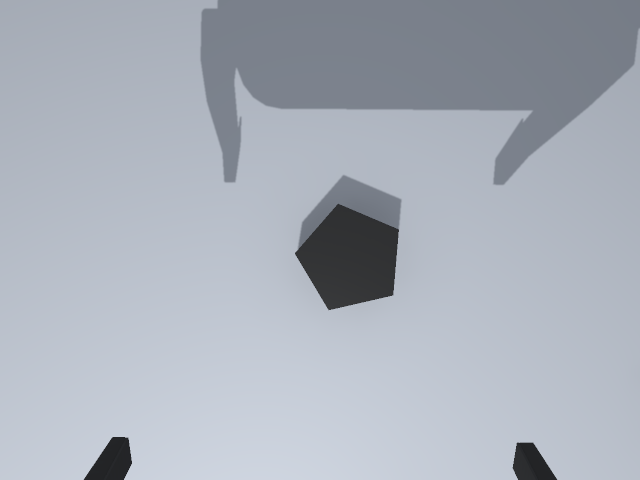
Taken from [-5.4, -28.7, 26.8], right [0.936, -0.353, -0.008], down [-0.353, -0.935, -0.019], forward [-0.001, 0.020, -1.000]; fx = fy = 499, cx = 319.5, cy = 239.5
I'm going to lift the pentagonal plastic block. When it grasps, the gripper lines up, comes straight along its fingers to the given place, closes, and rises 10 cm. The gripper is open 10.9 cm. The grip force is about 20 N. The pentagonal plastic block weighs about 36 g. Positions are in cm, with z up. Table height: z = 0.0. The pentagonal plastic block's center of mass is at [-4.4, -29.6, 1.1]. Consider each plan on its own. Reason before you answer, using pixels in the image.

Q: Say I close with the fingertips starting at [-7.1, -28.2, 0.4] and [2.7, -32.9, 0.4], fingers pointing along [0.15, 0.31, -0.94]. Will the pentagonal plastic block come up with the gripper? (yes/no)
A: Open fingertips: [291, 251] and [497, 269]
Their height above the table: 0.4 cm
Way in: clear.
The fingers overlap it by 2.1 cm from their tips.
Width at the pads: 4.9 cm
Once gripped, the pads press on it head-on.
Weight: about 36 g
Center of mass: [349, 258]
The pads can hold that.
Answer: yes

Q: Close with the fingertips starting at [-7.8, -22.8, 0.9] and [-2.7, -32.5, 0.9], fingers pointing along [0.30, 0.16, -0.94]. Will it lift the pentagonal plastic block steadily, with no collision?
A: Open fingertips: [242, 159] and [399, 299]
Their height above the table: 0.9 cm
Way in: clear.
The fingers overlap it by 1.6 cm from their tips.
Width at the pads: 4.9 cm
Once gripped, the pads press on it head-on.
Weight: about 36 g
Center of mass: [349, 258]
The pads can hold that.
Answer: Yes

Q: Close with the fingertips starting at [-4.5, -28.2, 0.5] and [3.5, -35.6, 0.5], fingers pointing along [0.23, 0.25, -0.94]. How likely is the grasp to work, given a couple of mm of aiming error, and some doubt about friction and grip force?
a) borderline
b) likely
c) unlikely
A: Open fingertips: [336, 234] and [529, 313]
Their height above the table: 0.5 cm
Way in: a finger hits the pentagonal plastic block at [329, 253].
Answer: c
